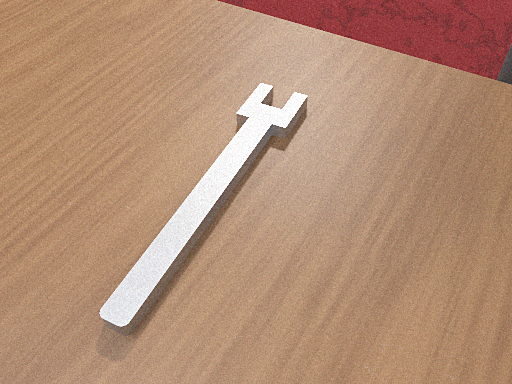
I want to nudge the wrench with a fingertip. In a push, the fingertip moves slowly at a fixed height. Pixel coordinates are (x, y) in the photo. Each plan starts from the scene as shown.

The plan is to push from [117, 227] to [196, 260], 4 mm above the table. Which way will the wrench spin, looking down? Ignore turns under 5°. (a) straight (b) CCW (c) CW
b

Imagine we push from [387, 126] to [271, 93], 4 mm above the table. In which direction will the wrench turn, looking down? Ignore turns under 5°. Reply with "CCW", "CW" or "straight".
CCW

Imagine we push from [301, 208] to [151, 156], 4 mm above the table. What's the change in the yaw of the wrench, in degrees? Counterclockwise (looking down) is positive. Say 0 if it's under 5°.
-26

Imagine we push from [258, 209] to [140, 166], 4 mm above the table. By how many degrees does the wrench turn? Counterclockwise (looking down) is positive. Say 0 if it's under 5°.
-36

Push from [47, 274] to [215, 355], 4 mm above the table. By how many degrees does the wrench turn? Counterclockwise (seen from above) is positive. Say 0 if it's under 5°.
26

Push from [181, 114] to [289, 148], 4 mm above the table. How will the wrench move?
It slides, and turns clockwise by about 20° (seen from above).

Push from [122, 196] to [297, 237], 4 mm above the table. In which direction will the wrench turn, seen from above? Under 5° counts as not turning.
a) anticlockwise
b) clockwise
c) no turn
a

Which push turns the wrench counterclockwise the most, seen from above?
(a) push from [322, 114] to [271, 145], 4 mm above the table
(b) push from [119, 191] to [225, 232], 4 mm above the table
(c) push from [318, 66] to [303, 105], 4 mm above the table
(b)

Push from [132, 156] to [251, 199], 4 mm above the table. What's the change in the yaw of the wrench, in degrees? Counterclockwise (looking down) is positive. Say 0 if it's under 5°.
22

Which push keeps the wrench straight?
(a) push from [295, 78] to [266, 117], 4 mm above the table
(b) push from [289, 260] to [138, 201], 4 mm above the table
(a)
